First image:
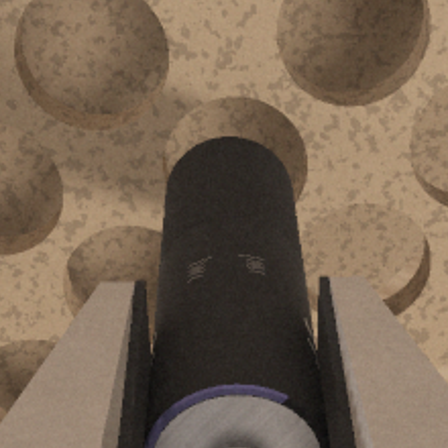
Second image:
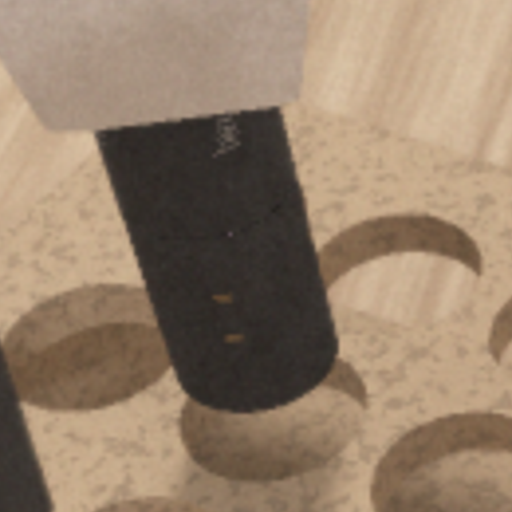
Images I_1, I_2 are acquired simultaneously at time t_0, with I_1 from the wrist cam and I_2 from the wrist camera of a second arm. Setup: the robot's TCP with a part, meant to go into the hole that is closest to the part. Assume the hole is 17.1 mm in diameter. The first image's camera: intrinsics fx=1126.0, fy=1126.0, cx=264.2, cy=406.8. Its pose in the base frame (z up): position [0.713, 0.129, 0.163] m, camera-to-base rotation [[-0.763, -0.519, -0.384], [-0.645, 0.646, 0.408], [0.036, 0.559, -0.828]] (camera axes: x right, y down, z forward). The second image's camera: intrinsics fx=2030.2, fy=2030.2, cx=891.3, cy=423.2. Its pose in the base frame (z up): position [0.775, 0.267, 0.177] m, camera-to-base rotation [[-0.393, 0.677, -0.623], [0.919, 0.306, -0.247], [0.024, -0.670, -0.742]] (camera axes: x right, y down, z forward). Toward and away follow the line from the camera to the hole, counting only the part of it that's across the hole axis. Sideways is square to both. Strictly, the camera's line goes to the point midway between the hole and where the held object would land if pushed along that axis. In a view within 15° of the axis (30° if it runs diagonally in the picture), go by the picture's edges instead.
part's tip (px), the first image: (229, 196)
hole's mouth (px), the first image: (235, 167)
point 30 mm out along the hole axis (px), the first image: (240, 287)
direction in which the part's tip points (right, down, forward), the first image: [-0.04, -0.56, 0.83]
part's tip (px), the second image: (257, 357)
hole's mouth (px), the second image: (273, 412)
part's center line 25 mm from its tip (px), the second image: (194, 141)
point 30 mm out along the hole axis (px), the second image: (199, 164)
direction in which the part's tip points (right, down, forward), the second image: [-0.03, 0.67, 0.74]
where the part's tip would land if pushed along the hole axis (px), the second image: (276, 417)
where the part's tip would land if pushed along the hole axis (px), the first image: (228, 168)

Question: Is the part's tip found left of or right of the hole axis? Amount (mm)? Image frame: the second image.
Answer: 0 mm

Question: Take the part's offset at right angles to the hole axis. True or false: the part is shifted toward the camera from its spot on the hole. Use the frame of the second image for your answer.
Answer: True

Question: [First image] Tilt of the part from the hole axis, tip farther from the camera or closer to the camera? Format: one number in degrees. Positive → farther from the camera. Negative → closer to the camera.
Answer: 0
